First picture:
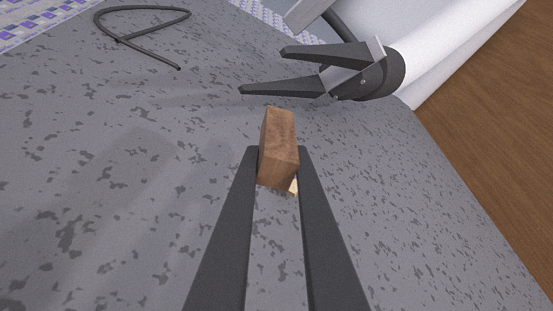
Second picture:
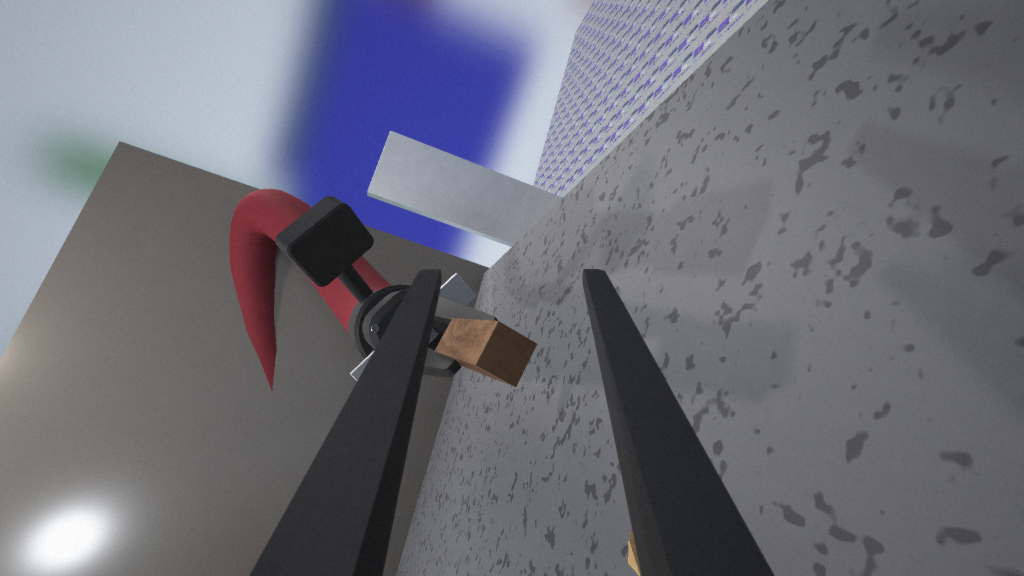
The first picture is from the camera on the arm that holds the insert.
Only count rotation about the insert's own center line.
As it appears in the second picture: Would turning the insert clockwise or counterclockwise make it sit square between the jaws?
clockwise
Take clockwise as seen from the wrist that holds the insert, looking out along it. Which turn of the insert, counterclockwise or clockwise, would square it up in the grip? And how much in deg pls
17° counterclockwise
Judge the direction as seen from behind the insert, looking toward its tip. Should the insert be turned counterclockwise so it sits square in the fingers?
yes
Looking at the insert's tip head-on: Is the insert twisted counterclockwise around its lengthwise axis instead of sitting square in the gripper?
yes
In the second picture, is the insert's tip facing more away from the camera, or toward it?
toward
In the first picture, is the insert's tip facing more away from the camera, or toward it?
away
